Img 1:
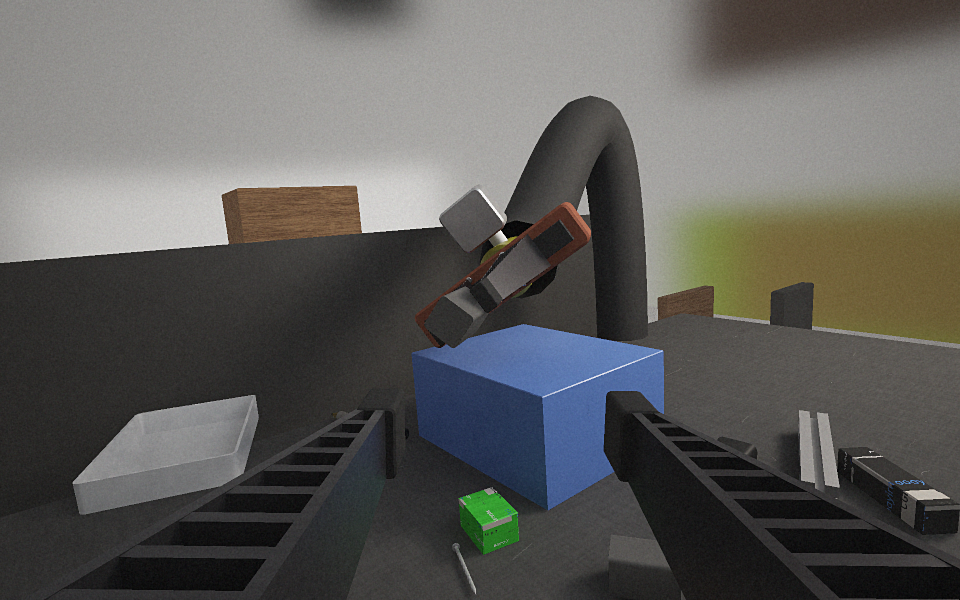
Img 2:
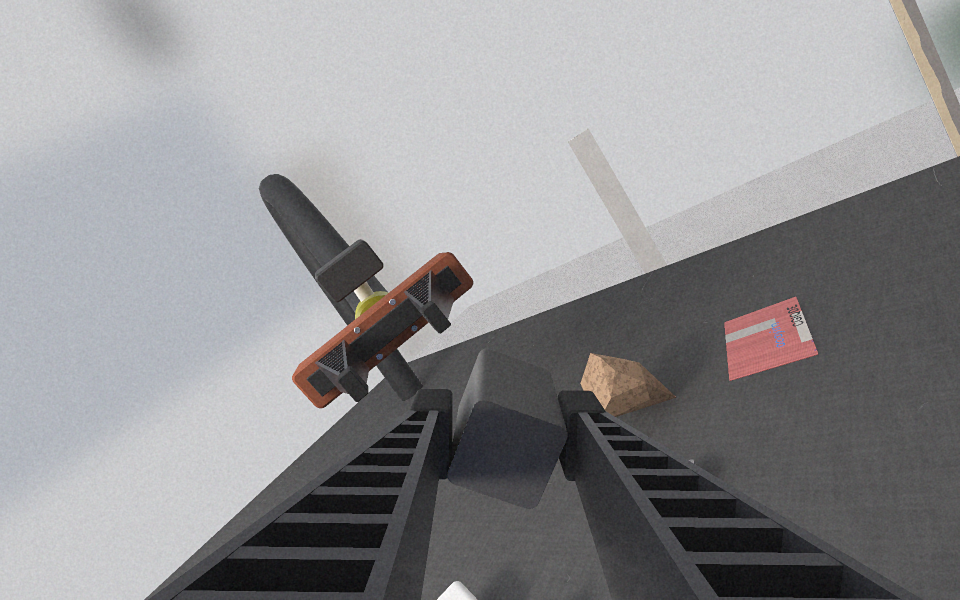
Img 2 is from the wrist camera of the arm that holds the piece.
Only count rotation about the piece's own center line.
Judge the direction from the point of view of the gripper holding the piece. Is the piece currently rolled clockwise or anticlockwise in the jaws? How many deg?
19° clockwise
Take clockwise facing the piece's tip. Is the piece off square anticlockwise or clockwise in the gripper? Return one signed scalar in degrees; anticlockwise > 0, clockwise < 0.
19
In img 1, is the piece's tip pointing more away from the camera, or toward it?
toward
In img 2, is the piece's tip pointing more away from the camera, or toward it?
away
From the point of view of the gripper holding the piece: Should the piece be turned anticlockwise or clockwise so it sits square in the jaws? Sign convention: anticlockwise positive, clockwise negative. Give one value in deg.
19
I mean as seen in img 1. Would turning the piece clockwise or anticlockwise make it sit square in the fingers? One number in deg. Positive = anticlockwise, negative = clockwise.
-19
